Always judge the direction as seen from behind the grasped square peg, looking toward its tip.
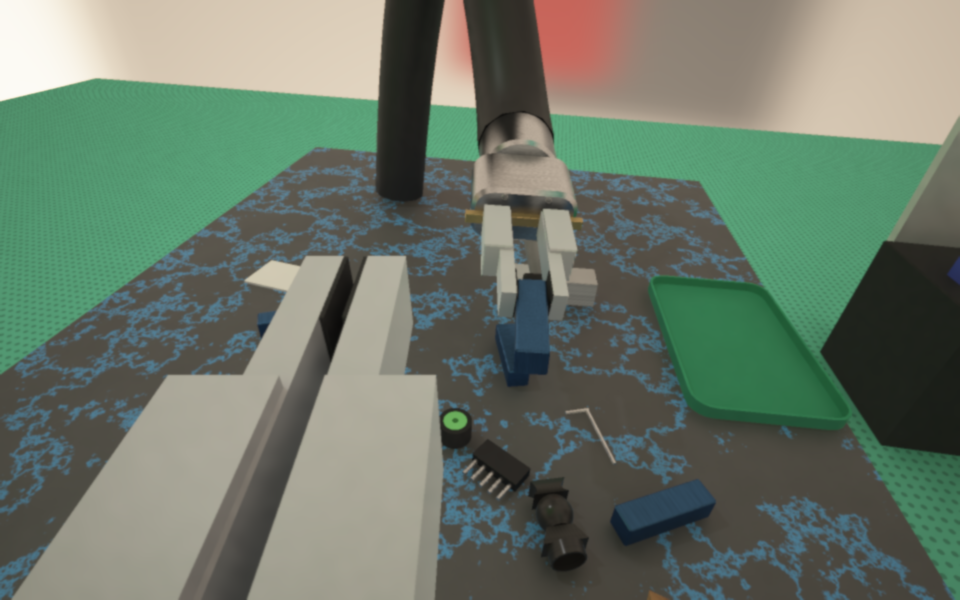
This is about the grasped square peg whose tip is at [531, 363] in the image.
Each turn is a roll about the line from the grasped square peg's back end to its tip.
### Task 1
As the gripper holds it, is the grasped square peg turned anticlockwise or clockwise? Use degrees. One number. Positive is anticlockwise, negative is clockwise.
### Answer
-4.4
